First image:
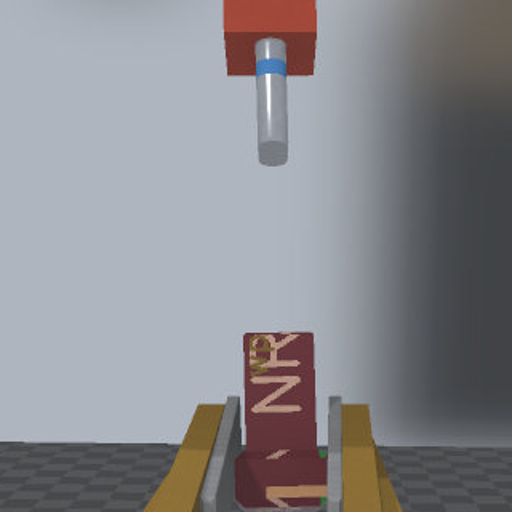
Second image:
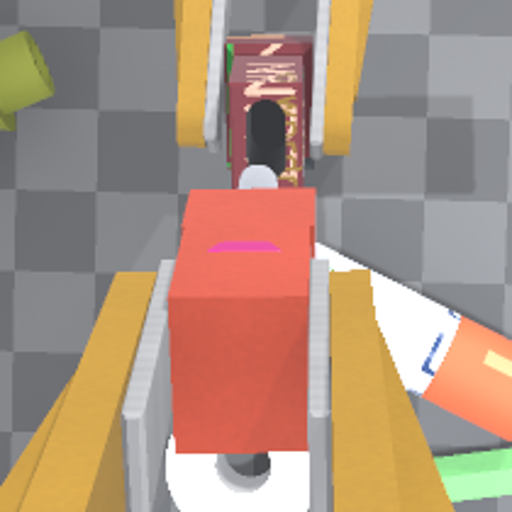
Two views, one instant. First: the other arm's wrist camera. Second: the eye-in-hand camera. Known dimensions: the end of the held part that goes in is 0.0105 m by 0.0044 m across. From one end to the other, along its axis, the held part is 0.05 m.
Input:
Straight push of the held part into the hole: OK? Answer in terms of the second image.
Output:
Yes. It's lined up and straight, so slide it straight in.
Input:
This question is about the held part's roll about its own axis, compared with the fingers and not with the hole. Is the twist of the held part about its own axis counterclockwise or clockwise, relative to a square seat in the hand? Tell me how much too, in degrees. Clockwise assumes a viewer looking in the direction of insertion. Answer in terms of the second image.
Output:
0°
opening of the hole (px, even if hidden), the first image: [278, 343]
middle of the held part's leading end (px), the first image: [273, 153]
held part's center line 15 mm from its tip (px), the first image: [270, 57]
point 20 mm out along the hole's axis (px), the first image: [274, 209]
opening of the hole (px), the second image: [266, 140]
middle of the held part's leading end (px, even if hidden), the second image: [259, 206]
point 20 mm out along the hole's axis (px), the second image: [261, 184]
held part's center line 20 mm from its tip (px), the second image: [252, 263]
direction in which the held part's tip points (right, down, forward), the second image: [0.01, -0.36, 0.93]
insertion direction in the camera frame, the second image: [0.01, -0.36, 0.93]
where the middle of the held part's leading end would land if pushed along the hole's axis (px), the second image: [266, 140]
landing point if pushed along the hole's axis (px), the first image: [278, 343]
